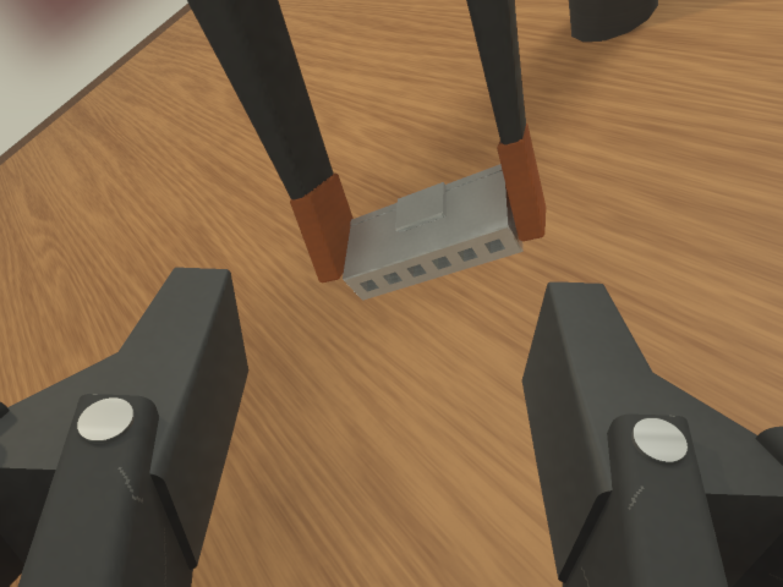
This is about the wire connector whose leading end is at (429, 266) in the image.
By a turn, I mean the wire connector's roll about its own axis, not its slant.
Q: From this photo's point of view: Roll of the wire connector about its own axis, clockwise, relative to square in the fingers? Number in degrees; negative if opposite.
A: -8
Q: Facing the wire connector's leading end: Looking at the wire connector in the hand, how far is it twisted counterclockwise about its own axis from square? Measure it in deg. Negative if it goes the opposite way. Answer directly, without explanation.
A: 8
